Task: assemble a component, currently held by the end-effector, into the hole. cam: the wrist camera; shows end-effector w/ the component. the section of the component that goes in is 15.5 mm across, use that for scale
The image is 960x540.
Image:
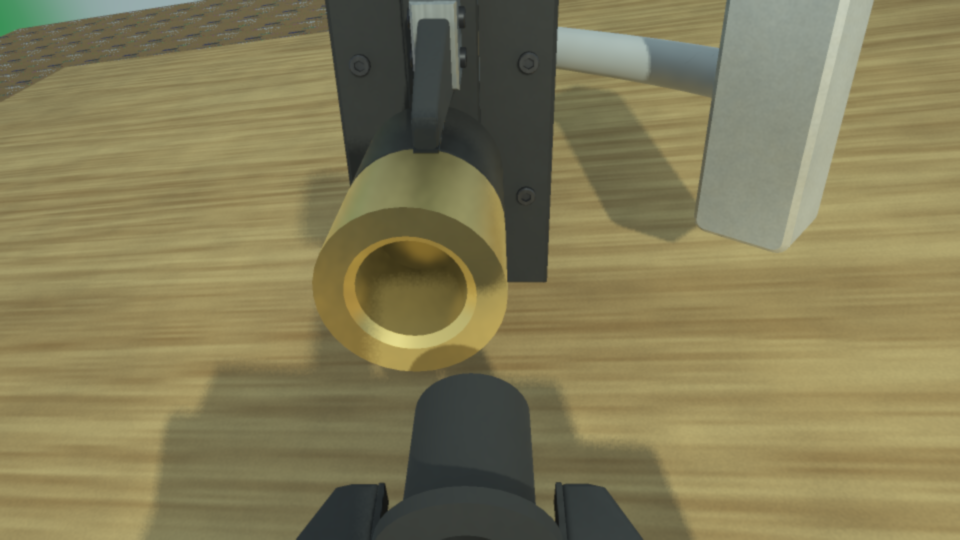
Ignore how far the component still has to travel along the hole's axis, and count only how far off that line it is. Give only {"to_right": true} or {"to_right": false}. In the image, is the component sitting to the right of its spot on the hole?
{"to_right": true}
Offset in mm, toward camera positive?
-6.6 mm
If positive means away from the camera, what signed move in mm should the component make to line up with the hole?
-6.6 mm
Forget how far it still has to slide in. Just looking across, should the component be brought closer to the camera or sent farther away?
closer
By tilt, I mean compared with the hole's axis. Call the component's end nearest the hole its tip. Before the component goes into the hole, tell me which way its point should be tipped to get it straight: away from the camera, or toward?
Away
